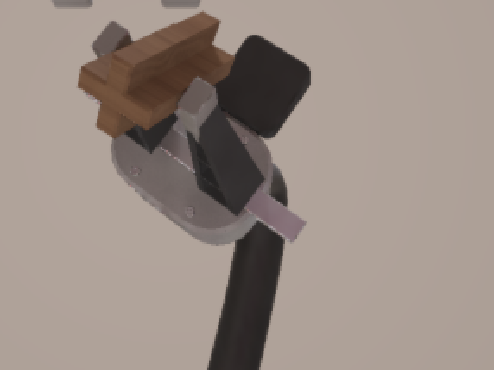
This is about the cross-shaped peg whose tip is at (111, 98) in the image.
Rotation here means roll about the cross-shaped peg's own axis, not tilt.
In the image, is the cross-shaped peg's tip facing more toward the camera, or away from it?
Toward
